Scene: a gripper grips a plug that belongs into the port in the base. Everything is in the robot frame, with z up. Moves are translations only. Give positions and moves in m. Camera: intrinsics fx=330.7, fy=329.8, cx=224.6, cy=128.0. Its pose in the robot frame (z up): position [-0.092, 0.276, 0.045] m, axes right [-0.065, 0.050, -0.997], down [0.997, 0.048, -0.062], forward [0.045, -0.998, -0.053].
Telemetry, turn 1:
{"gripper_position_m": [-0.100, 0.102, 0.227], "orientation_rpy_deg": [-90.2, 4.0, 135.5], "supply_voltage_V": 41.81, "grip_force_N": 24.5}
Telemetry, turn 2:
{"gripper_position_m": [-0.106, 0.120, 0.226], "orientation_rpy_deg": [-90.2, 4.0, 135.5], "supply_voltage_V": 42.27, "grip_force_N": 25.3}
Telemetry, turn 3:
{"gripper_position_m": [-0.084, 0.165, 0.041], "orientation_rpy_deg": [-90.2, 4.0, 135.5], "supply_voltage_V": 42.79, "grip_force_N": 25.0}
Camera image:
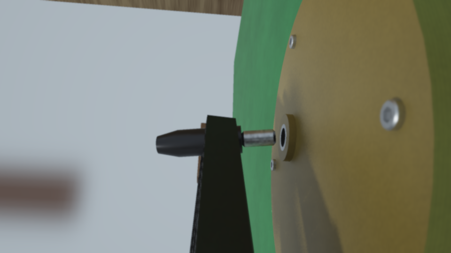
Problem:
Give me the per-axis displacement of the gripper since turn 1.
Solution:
[0.016, 0.063, -0.186]

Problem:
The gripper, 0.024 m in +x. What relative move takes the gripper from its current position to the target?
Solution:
[0.024, 0.000, 0.000]
